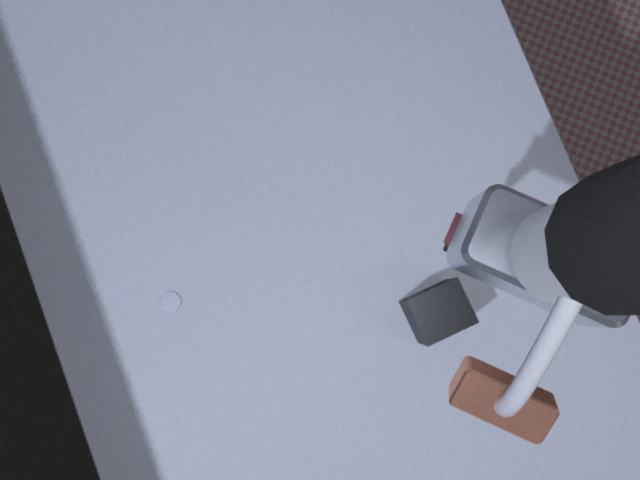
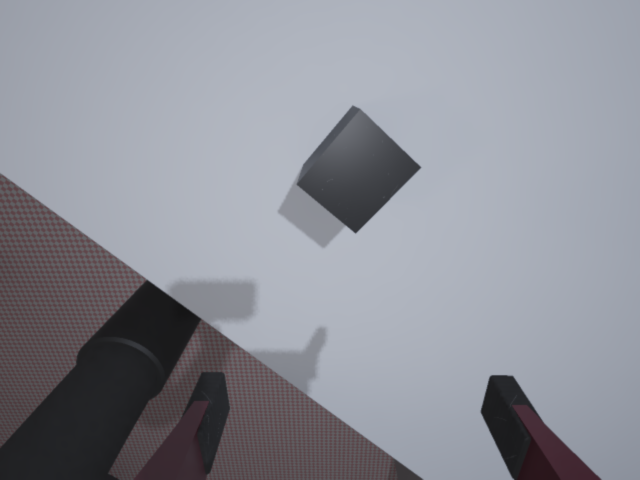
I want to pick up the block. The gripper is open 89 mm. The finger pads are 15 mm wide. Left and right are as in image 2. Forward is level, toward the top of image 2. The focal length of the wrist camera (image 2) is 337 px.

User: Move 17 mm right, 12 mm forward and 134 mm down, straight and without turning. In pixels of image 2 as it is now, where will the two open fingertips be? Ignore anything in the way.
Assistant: [301, 223] and [429, 223]

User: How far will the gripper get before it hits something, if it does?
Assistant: All the way
